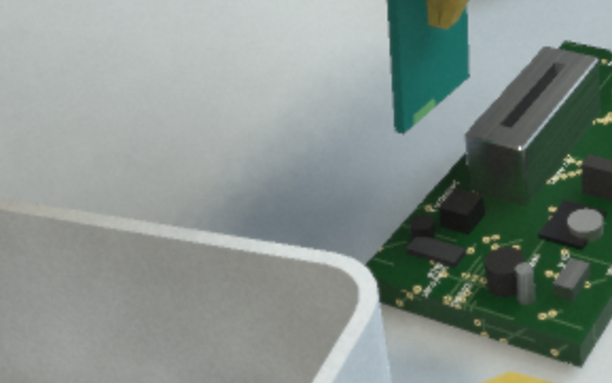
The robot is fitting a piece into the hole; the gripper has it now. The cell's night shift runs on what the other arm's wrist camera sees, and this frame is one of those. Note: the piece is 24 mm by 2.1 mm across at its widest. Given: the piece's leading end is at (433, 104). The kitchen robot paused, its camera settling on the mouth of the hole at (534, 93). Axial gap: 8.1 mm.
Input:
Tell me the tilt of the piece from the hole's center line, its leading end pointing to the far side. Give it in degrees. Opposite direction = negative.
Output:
-4

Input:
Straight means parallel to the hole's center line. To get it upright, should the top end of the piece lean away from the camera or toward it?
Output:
toward

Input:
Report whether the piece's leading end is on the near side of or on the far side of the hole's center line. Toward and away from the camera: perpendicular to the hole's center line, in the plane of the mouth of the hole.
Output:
near side

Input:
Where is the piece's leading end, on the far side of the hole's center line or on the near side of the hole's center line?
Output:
near side

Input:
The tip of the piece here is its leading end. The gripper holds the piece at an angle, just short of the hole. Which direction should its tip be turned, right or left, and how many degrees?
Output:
Right, 3 degrees

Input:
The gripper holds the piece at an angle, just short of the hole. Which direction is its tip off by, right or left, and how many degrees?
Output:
Left, 3 degrees
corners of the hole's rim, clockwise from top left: (554, 61), (566, 64), (511, 128), (499, 125)
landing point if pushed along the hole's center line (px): (437, 138)
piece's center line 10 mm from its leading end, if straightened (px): (428, 60)
